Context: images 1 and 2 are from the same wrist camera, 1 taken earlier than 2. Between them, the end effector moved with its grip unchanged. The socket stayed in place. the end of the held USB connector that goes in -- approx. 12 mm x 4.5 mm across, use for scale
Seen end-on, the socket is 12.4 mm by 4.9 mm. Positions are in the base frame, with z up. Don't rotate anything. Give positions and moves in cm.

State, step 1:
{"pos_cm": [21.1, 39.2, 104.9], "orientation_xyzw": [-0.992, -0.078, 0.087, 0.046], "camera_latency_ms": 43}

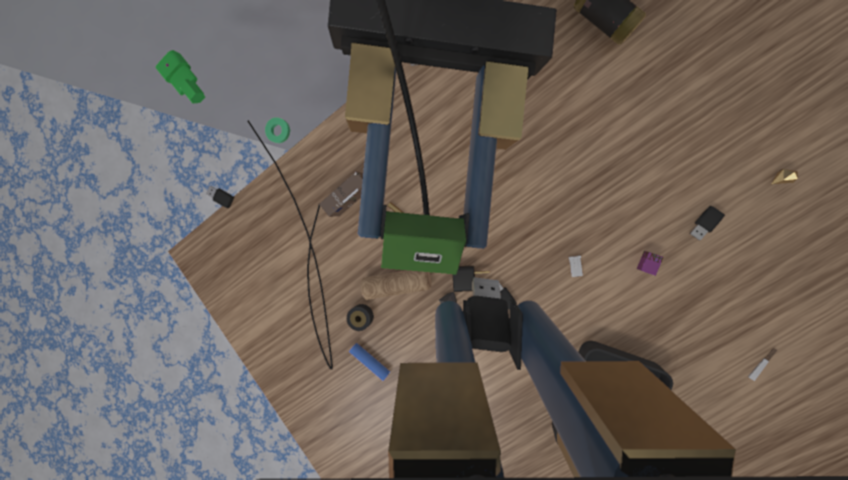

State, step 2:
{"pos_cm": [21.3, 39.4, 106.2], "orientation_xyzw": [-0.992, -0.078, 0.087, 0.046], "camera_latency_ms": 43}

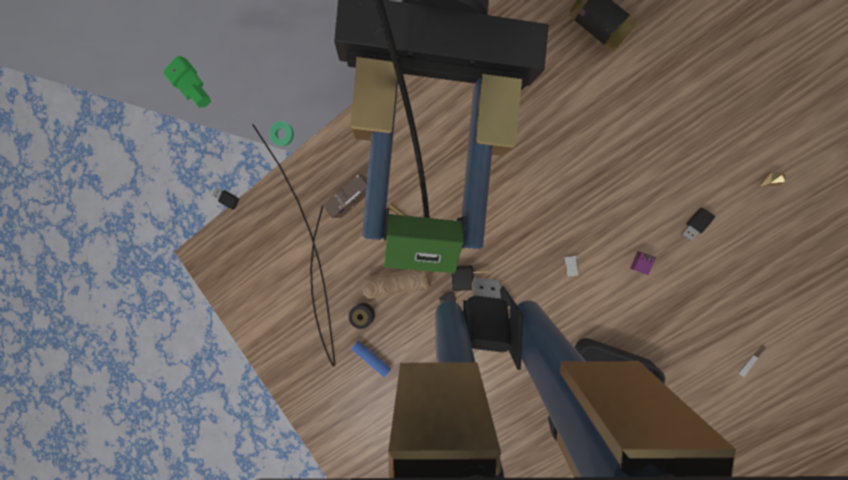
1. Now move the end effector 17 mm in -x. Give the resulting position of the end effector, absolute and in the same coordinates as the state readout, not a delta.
[19.6, 39.4, 106.2]
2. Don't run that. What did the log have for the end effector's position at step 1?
[21.1, 39.2, 104.9]
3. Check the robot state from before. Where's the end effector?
[21.3, 39.4, 106.2]
